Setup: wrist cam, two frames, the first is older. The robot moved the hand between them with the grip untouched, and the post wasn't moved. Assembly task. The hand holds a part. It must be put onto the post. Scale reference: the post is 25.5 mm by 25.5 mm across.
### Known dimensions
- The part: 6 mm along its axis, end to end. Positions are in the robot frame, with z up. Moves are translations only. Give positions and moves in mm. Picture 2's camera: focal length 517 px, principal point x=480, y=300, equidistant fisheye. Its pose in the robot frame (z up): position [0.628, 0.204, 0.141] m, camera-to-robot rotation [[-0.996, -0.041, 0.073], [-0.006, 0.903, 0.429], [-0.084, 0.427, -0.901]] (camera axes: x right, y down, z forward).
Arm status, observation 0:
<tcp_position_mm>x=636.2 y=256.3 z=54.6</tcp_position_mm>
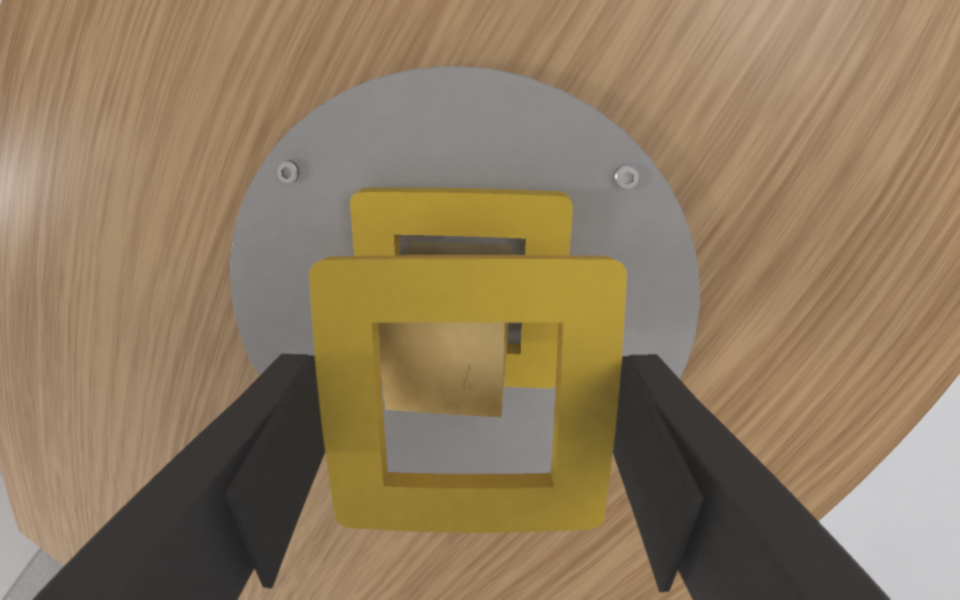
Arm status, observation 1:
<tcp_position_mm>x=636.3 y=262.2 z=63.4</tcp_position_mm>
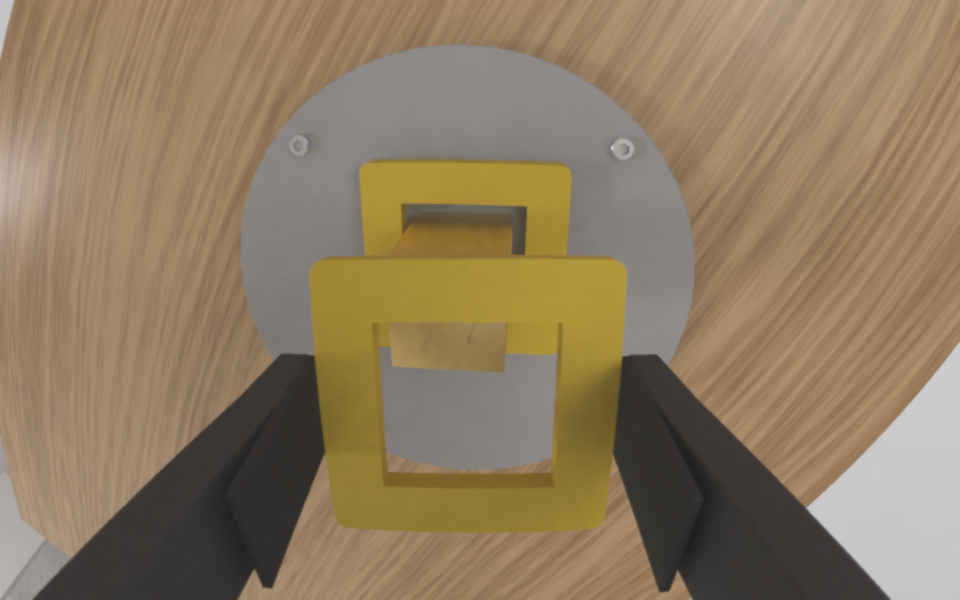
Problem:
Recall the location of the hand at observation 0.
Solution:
x=636.2 y=256.3 z=54.6
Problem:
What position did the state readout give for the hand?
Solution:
x=636.3 y=262.2 z=63.4
